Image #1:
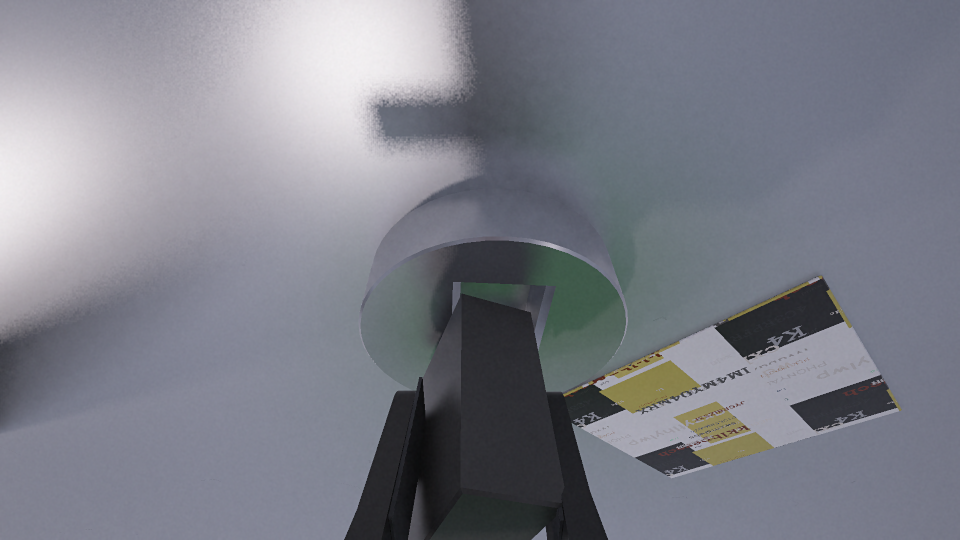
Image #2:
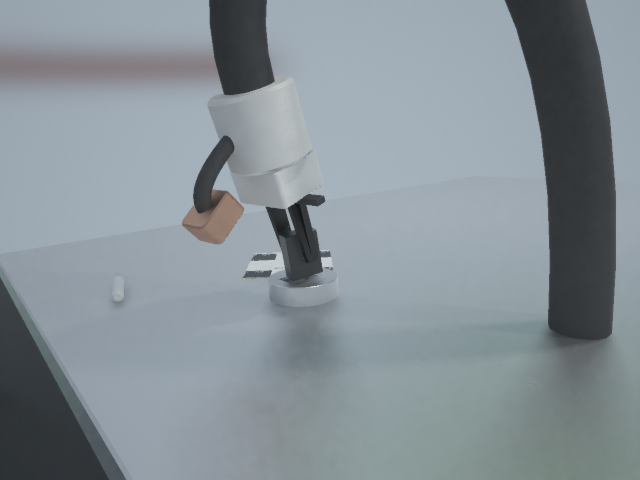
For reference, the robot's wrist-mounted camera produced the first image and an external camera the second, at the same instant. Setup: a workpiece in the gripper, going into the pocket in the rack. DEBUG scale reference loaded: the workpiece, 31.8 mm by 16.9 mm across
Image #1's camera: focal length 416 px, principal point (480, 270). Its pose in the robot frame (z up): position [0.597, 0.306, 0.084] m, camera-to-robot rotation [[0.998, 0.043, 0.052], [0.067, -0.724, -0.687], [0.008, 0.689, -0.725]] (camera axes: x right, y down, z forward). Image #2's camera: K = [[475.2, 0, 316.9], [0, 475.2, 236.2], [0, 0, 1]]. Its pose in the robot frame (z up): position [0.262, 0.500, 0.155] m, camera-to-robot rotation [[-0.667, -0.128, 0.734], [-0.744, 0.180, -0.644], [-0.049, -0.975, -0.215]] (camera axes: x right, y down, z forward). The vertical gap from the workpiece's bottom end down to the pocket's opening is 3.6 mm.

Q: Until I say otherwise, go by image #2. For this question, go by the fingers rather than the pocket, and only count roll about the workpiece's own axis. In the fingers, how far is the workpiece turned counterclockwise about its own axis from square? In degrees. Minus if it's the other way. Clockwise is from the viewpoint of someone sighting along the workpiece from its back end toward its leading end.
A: -21
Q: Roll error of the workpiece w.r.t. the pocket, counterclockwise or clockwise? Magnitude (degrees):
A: clockwise, 17°
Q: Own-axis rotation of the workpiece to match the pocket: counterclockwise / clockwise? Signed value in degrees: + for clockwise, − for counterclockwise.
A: -17
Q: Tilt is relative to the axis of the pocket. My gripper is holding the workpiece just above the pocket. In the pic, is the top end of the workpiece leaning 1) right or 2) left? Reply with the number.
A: 2
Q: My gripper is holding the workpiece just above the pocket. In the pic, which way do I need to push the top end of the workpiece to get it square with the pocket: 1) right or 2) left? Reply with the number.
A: 1
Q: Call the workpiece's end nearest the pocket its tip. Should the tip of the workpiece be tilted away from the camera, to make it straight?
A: No
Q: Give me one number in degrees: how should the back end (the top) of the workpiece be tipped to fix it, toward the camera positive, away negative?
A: -4°
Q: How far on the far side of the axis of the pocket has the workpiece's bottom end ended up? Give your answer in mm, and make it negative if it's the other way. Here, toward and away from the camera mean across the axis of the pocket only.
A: -5
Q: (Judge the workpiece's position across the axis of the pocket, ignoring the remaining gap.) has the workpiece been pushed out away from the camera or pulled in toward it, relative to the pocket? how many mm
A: pulled in toward the camera, 5 mm
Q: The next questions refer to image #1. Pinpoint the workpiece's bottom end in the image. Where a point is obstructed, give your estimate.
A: (472, 347)
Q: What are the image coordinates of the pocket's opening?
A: (496, 336)
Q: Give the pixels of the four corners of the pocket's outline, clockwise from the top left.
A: (460, 287), (547, 291), (525, 374), (456, 372)
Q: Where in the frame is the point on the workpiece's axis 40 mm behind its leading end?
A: (476, 521)
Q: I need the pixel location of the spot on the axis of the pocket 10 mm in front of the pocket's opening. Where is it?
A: (498, 370)
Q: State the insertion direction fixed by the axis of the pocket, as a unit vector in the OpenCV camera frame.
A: [-0.01, -0.69, 0.73]
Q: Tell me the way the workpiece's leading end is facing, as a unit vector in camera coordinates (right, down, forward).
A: [-0.03, -0.59, 0.81]
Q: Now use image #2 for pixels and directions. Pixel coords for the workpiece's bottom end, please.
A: (304, 274)
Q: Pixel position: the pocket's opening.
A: (300, 276)
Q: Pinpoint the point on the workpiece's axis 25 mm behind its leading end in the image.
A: (300, 250)
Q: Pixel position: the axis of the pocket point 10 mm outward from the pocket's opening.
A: (300, 266)
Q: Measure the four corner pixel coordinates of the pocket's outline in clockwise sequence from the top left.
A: (280, 279), (307, 271), (320, 274), (293, 283)
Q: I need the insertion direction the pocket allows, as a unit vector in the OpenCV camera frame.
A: [0.05, 0.98, 0.22]
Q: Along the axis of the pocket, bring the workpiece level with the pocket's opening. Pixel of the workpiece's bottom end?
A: (305, 278)
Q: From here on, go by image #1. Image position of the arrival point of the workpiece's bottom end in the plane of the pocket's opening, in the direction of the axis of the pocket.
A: (472, 335)
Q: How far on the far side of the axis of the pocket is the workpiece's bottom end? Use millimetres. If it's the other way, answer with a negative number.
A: 0
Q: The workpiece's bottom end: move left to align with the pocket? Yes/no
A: no
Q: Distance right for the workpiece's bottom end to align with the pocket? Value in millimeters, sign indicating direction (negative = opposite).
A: 6
